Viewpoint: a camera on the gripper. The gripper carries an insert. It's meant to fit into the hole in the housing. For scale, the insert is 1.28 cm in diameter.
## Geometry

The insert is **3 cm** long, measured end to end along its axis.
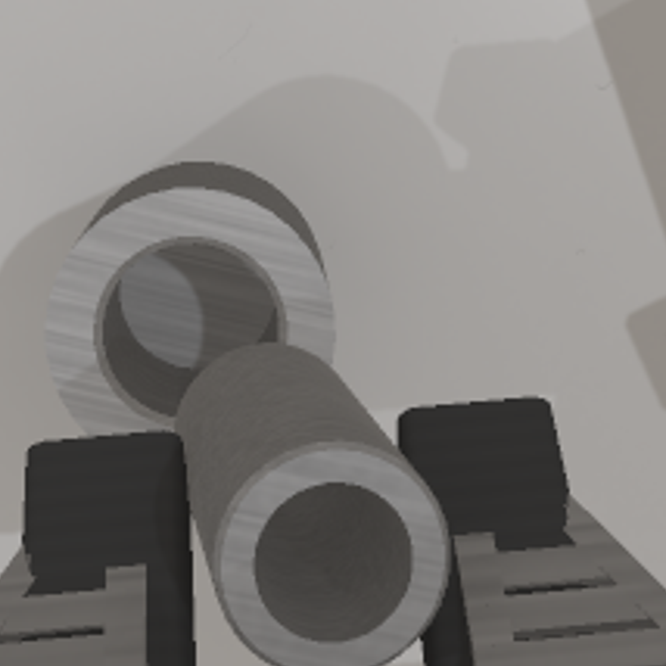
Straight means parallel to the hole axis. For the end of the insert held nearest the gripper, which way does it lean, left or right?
right

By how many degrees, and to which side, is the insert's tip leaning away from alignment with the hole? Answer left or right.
6 degrees, left

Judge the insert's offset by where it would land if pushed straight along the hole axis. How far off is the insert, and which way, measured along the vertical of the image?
2 mm toward the bottom

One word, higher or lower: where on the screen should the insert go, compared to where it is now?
higher

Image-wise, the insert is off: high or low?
Low

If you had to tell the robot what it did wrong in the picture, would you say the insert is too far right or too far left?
I'd say it's too far right.

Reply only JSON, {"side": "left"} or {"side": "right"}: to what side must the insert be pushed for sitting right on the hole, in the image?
{"side": "left"}
